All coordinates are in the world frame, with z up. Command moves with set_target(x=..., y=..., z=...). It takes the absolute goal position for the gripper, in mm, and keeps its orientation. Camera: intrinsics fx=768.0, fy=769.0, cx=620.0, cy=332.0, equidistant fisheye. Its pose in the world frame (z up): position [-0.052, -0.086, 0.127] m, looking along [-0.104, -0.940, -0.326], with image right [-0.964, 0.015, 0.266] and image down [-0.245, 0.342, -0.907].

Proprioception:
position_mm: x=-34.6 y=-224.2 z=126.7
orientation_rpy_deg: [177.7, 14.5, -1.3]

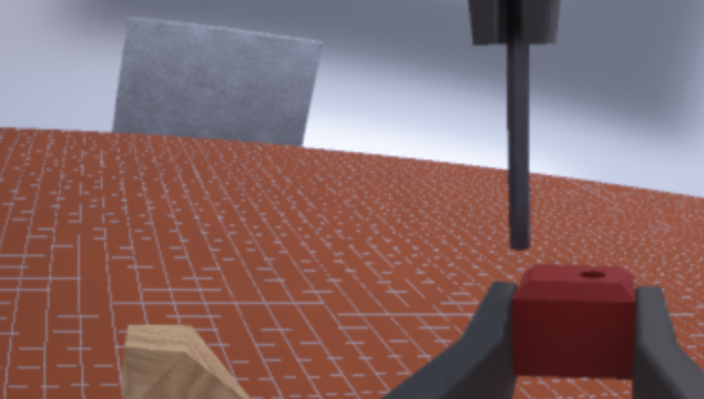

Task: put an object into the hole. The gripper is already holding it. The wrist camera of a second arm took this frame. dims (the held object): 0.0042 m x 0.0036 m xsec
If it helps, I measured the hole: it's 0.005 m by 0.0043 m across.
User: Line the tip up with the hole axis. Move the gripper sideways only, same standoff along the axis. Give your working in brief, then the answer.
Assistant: Now at x=-34.6 y=-224.2 z=126.7
Move by x=-13.7 y=16.8 z=3.3
x: -34.6 - 13.7 = -48.3
y: -224.2 + 16.8 = -207.4
z: 126.7 + 3.3 = 130.0
Answer: set_target(x=-48.3, y=-207.4, z=130.0)

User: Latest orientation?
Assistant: [177.7, 14.5, -1.3]
